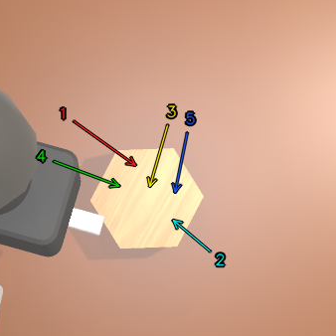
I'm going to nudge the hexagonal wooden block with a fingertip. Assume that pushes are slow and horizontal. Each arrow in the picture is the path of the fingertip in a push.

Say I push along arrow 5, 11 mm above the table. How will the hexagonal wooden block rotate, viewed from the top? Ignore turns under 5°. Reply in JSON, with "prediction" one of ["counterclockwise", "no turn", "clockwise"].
{"prediction": "clockwise"}
